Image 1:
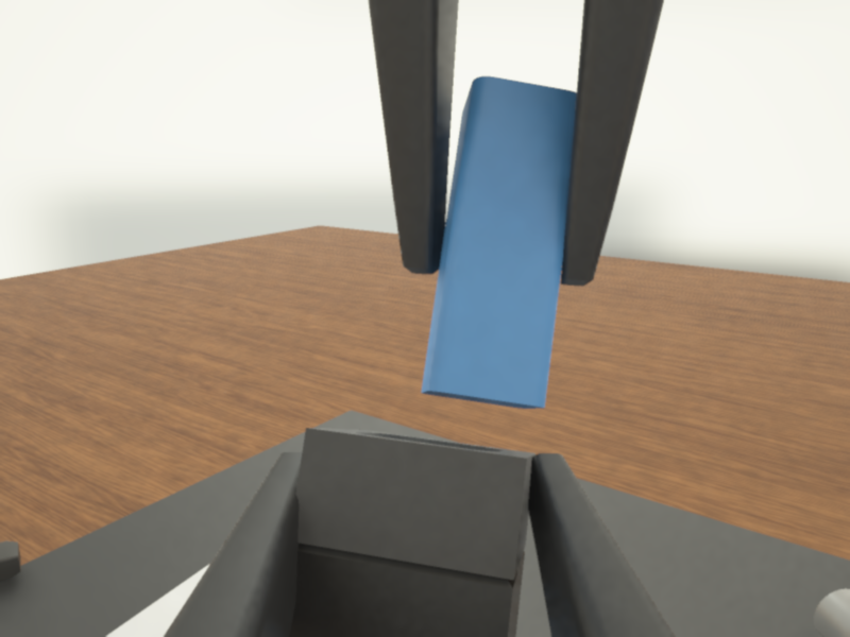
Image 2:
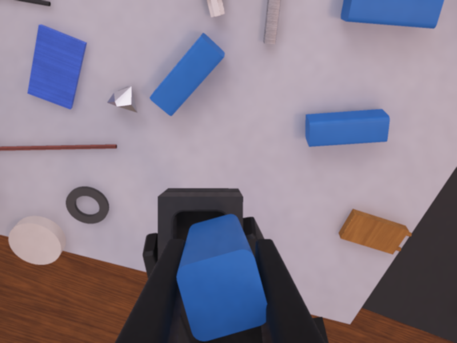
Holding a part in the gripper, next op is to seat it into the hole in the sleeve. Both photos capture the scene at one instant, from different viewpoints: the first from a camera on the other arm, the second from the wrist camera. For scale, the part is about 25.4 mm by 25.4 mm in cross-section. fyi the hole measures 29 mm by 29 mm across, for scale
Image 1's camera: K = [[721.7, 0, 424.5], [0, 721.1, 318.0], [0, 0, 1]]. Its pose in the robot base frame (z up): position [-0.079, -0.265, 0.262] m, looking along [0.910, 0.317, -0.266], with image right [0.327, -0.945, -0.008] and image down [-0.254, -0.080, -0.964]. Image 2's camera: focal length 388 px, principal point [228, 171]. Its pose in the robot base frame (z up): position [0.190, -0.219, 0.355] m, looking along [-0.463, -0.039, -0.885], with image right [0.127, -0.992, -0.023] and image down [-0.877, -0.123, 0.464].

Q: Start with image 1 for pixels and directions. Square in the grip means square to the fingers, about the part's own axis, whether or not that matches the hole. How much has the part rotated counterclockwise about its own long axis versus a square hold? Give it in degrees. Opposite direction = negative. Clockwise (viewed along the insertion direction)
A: 15.5

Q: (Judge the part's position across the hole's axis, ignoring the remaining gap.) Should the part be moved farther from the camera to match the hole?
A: Yes

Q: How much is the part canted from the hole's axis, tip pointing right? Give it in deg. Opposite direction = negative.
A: -0.8

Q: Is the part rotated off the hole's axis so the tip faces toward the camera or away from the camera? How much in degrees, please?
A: Toward, 0.3°

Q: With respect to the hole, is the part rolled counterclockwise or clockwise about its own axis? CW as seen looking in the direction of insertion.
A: Counterclockwise

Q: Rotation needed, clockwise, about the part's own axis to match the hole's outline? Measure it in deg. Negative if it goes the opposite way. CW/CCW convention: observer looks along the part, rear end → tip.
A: 15.5
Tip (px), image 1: [479, 400]
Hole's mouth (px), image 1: [432, 441]
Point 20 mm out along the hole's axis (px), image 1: [443, 354]
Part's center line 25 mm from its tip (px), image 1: [494, 292]
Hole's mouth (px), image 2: [200, 239]
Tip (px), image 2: [218, 243]
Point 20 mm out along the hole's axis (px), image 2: [198, 248]
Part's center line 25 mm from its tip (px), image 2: [219, 256]
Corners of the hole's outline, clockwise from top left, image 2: [172, 211], [228, 211], [228, 266], [172, 266]
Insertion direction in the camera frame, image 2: [-0.03, -0.06, 1.00]
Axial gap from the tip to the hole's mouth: 10.6 mm
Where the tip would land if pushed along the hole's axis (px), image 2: [218, 238]
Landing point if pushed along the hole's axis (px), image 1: [474, 447]
